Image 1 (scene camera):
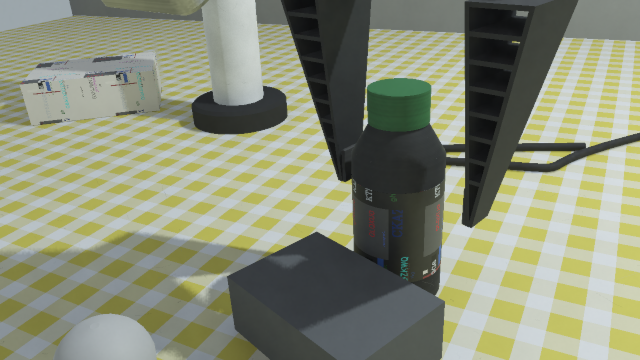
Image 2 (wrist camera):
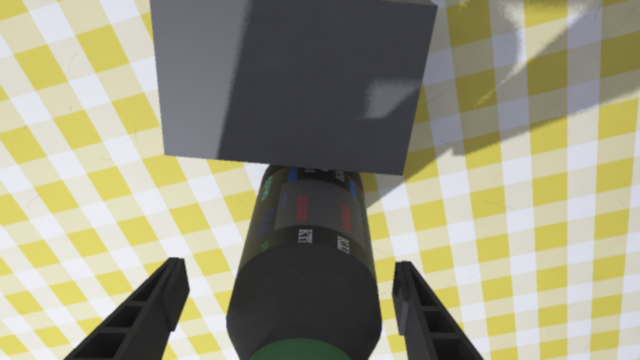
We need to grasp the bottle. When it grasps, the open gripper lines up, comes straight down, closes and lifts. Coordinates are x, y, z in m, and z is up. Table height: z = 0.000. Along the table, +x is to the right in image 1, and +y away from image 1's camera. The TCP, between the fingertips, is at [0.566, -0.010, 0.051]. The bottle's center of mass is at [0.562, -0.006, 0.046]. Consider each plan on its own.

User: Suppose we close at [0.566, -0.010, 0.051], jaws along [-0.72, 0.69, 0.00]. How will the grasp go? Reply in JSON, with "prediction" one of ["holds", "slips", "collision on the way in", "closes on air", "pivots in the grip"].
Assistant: {"prediction": "holds"}

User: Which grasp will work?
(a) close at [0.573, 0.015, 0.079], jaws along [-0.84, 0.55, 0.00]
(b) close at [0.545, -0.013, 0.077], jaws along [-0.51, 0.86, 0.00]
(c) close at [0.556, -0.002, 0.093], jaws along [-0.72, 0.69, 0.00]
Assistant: (c)

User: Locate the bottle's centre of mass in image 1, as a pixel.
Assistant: [397, 204]

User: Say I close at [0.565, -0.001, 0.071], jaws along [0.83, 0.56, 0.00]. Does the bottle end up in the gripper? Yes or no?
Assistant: Yes

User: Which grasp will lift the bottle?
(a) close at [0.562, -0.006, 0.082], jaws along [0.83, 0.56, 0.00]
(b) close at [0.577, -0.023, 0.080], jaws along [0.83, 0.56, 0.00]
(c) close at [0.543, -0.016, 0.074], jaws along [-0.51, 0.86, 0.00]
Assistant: (a)

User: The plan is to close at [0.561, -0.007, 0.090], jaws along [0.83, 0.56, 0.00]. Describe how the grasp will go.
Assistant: It's held firmly, and lifts cleanly.

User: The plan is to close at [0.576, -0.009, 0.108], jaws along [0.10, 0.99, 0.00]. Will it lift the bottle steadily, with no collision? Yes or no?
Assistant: No

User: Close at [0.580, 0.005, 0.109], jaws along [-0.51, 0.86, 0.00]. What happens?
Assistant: The fingers miss it, and close on air.
